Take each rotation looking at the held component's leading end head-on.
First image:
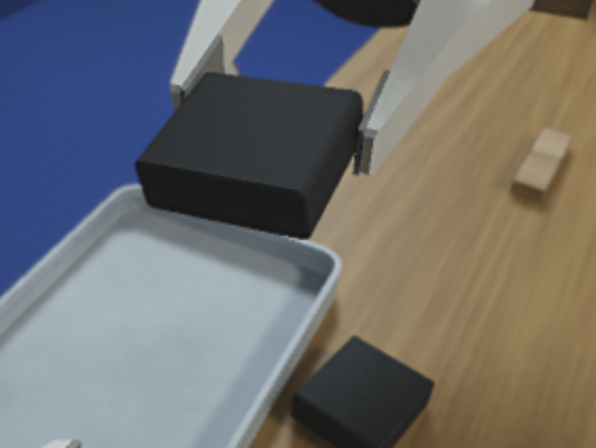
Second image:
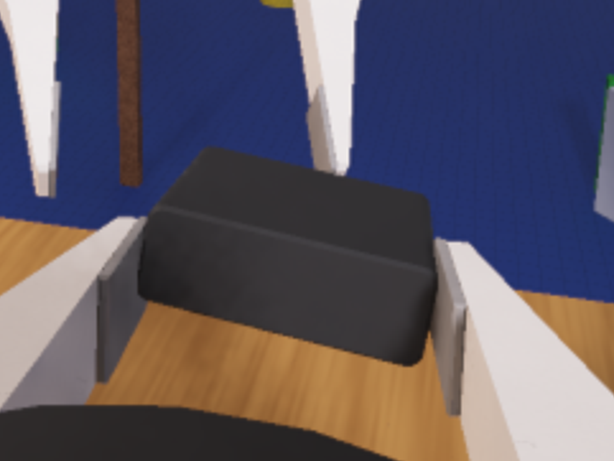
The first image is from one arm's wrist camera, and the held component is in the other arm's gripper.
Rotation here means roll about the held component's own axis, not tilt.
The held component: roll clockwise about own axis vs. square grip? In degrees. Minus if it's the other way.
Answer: -8
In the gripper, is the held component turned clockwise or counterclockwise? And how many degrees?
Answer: counterclockwise, 8°
